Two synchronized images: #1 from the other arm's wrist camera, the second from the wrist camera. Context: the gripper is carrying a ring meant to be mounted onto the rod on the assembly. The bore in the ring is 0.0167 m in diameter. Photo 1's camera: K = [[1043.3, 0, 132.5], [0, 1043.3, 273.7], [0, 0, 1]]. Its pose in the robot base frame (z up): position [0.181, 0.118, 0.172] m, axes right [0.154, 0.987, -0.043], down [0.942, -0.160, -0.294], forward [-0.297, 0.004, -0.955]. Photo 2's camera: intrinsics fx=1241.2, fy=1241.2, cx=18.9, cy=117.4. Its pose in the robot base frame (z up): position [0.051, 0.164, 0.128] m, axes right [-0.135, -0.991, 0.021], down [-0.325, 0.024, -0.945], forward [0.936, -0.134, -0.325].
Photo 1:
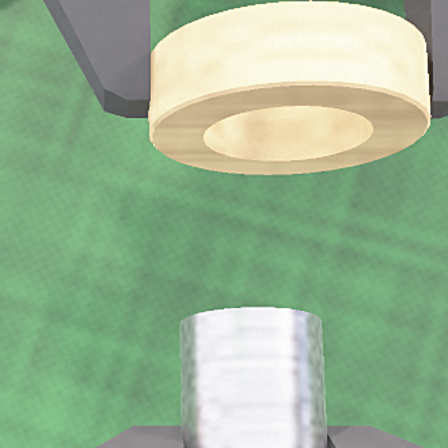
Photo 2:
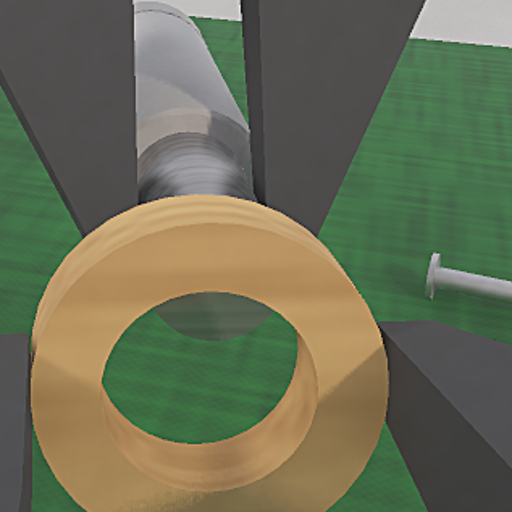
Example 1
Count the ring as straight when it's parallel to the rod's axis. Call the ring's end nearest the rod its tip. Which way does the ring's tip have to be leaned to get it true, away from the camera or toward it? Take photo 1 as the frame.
Toward
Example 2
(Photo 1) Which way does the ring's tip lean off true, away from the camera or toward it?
Away
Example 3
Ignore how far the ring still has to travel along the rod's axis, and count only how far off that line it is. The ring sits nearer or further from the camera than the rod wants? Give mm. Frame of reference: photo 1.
Nearer, 1 mm.
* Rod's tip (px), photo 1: x=250, y=323
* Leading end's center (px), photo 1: x=287, y=135
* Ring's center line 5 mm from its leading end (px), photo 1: x=285, y=88
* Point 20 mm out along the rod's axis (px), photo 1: x=244, y=130
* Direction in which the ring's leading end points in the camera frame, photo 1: [0.01, 0.98, -0.20]
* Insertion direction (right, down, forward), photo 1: [0.00, 0.97, -0.26]
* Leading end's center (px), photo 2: x=196, y=352
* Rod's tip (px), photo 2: x=215, y=277
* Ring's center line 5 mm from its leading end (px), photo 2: x=204, y=378
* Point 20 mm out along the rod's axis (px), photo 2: x=247, y=377
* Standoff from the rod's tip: 19 mm
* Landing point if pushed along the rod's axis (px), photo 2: x=174, y=262
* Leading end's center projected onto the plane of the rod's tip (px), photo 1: x=294, y=319
